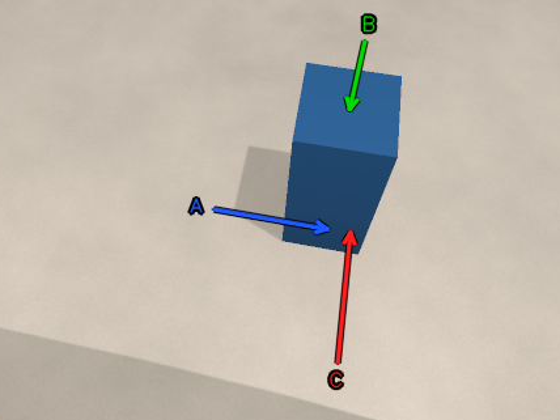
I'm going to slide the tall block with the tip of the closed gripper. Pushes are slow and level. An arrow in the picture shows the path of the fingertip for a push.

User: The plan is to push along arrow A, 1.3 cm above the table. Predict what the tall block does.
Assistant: It slides, and turns counterclockwise by about 50° (seen from above).
